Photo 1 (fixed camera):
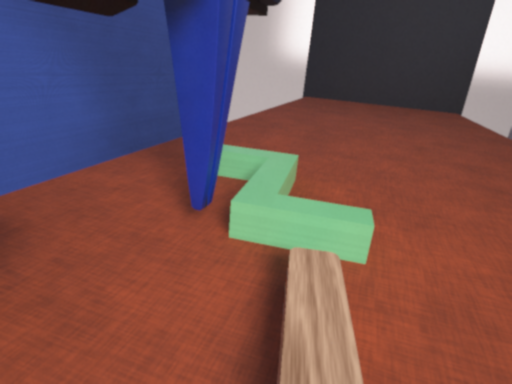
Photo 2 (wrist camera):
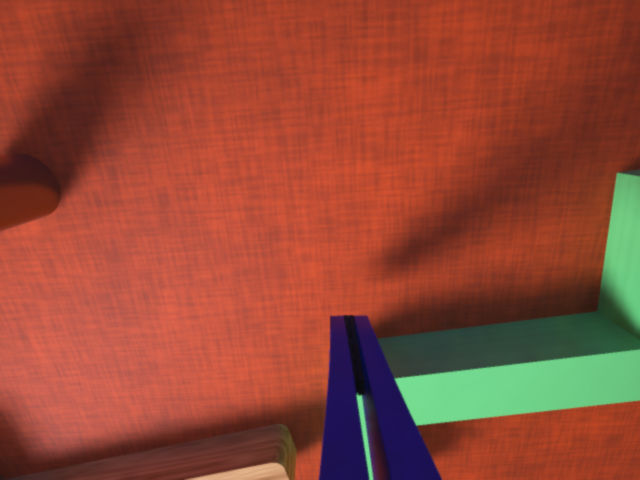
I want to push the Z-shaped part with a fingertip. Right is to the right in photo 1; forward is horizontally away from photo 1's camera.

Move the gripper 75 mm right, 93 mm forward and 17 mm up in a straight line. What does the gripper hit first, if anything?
The Z-shaped part
